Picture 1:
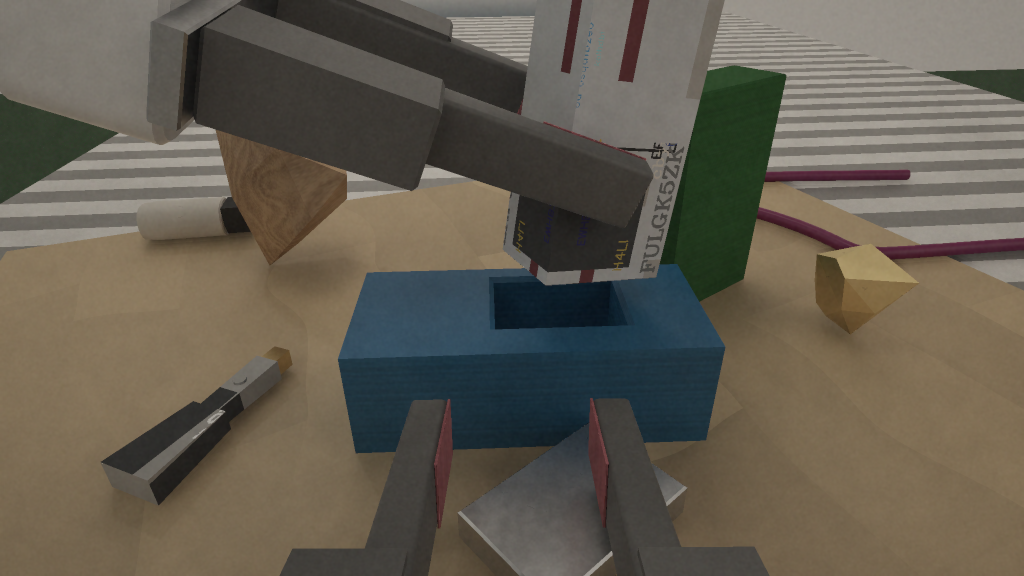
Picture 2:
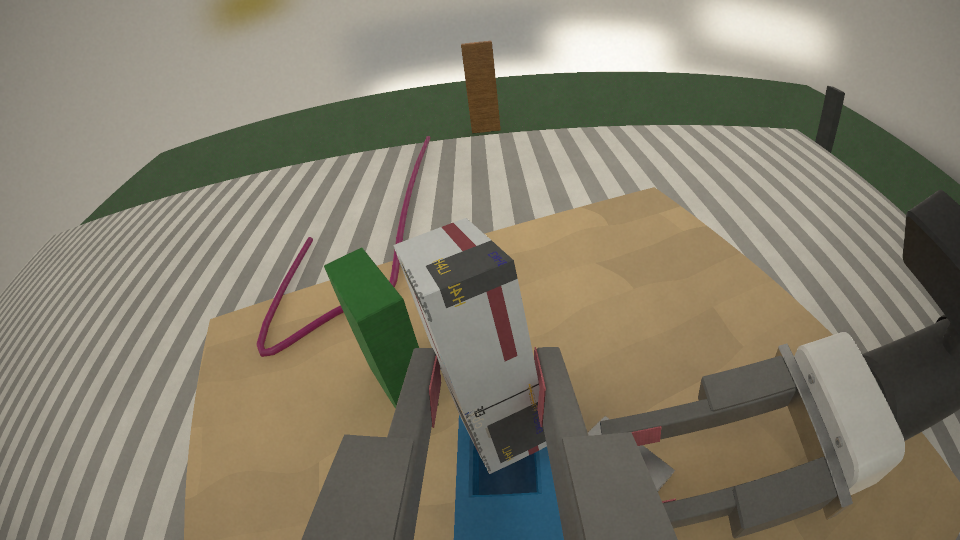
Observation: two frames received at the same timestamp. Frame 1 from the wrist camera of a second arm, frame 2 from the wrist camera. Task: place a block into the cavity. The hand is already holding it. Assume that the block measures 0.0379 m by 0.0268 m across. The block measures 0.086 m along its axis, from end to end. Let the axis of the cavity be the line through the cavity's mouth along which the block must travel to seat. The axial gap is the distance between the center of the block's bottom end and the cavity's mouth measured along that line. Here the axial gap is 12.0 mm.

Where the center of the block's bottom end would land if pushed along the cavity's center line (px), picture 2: [503, 440]
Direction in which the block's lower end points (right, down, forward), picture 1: [-0.13, 0.91, 0.39]
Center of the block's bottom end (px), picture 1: [578, 264]
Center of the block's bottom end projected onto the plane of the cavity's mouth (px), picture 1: [576, 298]
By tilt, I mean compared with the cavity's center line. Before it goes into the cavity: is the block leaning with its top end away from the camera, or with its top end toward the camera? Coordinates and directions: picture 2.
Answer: away
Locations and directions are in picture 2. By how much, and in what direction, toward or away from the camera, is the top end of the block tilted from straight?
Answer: 9.2° away from the camera
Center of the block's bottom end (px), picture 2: [501, 428]
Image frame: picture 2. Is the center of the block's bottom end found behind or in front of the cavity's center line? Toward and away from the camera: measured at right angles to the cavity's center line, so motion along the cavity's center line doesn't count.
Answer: Behind
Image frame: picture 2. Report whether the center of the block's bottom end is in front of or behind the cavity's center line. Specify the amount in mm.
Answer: Behind, 6 mm
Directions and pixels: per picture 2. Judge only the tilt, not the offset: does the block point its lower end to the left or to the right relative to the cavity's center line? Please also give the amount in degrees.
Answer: Right, 5.9 degrees
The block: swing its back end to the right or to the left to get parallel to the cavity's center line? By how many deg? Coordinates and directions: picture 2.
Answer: Right, 5.9 degrees
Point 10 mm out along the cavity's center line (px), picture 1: [558, 271]
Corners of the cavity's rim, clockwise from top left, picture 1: [493, 279], [611, 275], [628, 322], [495, 326]
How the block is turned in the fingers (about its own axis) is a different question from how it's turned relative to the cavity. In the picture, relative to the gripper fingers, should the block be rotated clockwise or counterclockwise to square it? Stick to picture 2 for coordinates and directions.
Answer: It should be rotated clockwise.
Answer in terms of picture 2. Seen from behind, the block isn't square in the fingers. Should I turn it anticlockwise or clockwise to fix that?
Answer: clockwise
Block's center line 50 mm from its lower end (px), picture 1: [611, 90]
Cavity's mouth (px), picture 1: [557, 299]
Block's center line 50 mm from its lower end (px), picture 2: [474, 341]
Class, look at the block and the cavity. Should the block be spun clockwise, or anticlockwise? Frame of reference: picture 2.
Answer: clockwise
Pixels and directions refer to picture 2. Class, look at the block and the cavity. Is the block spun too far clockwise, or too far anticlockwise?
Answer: anticlockwise
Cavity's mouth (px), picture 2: [504, 452]
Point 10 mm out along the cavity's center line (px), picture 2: [502, 442]
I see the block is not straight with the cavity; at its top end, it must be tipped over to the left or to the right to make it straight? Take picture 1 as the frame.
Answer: It must be tipped to the left.
